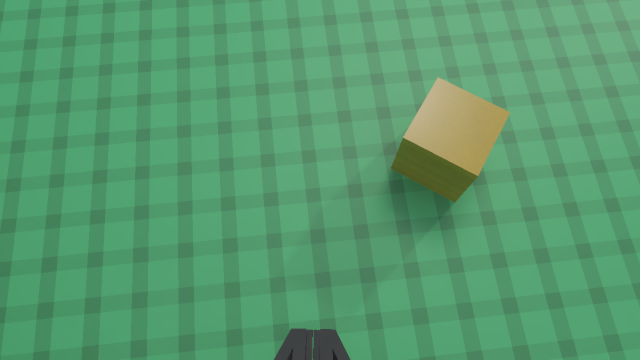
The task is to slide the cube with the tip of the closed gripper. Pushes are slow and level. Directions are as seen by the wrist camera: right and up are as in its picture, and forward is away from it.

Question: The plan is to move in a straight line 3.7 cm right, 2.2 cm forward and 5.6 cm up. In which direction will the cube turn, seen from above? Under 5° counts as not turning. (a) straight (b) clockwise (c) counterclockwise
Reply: b
